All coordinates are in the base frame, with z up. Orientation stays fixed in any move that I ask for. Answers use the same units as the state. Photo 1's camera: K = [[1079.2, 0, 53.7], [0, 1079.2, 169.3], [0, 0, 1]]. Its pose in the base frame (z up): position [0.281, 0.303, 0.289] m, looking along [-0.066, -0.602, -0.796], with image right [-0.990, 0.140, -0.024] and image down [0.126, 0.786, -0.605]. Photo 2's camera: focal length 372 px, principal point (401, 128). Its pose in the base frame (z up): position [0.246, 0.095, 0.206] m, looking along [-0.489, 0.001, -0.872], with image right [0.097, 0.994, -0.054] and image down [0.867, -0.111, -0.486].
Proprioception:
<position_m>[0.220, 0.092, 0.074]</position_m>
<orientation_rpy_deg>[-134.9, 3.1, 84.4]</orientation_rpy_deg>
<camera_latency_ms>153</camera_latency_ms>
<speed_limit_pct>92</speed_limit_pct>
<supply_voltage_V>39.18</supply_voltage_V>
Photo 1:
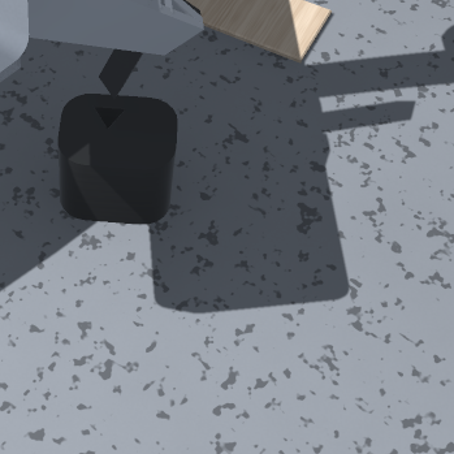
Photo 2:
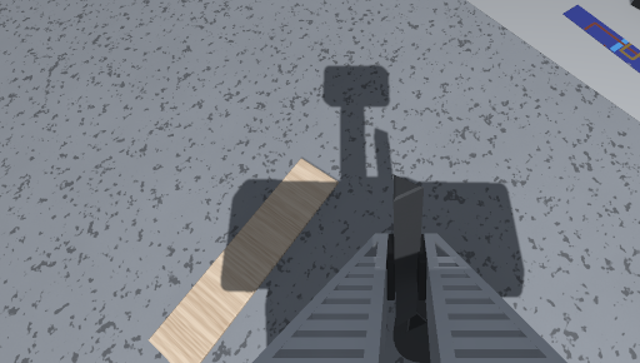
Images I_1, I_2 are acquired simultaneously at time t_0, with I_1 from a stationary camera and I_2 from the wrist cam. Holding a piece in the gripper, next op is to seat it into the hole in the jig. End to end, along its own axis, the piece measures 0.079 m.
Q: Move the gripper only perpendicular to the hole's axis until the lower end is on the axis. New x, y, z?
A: [0.222, 0.096, 0.074]
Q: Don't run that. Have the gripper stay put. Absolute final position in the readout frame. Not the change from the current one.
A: [0.220, 0.092, 0.074]
